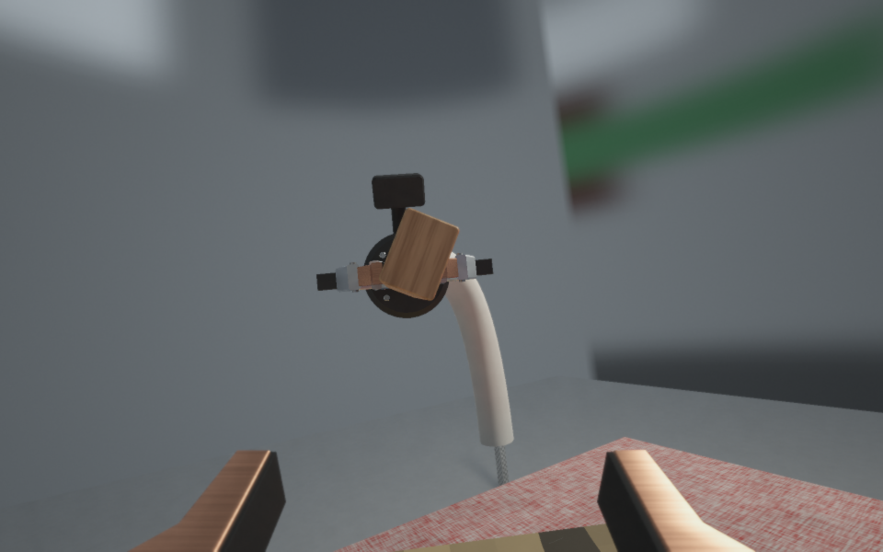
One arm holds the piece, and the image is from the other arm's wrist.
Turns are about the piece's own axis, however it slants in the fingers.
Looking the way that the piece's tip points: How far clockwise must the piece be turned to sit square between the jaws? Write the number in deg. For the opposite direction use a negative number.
26
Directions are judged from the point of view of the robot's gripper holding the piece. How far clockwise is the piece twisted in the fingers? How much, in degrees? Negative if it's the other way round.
-26
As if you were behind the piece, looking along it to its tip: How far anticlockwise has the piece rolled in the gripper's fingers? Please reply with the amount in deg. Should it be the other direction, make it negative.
26
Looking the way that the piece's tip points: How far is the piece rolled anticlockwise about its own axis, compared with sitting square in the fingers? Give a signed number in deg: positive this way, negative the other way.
26
